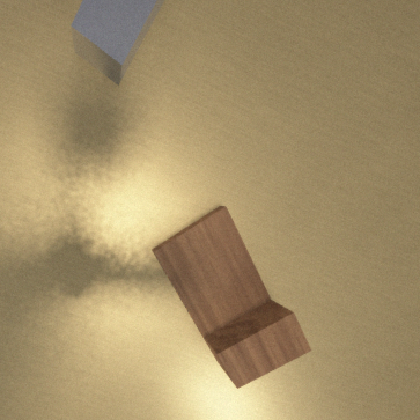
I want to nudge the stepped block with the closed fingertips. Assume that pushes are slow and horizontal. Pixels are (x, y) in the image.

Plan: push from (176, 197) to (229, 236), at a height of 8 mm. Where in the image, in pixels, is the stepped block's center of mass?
(235, 313)

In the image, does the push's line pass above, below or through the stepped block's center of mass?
Above it

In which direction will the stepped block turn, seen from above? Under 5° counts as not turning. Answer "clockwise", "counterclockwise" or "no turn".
clockwise
